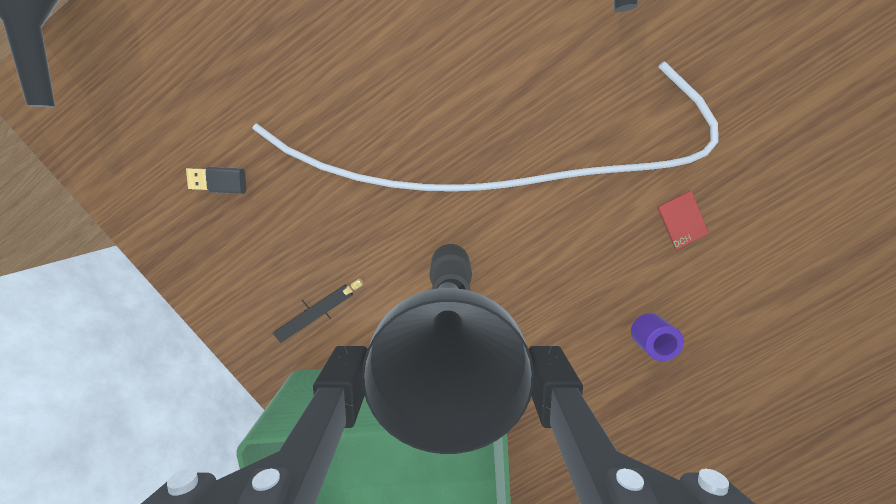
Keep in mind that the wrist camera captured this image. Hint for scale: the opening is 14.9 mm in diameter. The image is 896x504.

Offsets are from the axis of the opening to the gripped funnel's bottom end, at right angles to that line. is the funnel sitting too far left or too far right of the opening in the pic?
too far left
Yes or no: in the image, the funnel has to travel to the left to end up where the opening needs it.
No
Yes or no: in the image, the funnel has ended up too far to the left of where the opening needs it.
Yes
